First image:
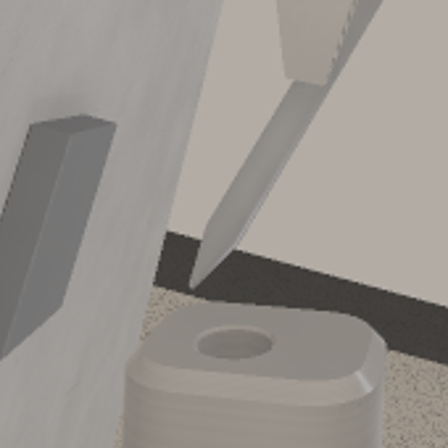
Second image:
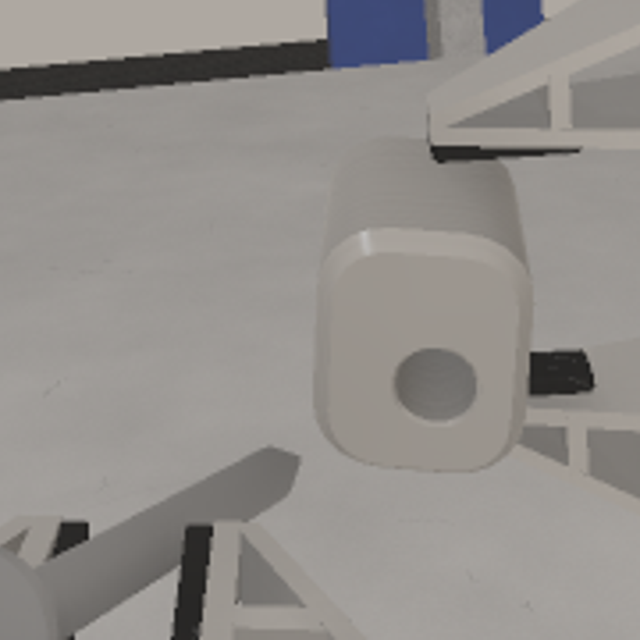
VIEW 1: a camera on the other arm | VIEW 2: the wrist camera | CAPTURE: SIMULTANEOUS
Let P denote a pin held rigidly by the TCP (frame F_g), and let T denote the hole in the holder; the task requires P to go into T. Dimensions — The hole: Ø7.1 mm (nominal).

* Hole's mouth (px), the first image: (234, 341)
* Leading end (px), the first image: (190, 287)
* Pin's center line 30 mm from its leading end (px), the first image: (332, 50)
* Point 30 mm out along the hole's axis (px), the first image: (249, 23)
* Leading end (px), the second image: (297, 458)
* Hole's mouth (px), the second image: (436, 387)
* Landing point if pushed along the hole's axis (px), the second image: (298, 456)
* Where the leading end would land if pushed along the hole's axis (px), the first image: (190, 290)
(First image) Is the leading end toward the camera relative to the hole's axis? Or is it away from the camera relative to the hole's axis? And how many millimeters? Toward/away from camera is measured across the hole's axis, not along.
Away, 13.5 mm
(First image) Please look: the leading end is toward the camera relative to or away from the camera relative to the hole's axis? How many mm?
Away, 13.5 mm
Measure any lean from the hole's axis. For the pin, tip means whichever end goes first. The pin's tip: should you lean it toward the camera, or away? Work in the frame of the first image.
away
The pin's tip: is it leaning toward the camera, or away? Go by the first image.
toward
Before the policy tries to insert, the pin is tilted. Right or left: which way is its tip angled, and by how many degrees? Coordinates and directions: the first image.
Left, 29.8 degrees
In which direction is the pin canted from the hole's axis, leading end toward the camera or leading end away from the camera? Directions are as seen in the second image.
Away
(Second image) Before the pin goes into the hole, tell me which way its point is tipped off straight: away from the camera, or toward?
Away
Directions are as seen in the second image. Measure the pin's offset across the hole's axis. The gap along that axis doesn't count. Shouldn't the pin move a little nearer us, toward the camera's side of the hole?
Yes
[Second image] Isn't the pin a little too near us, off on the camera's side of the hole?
No
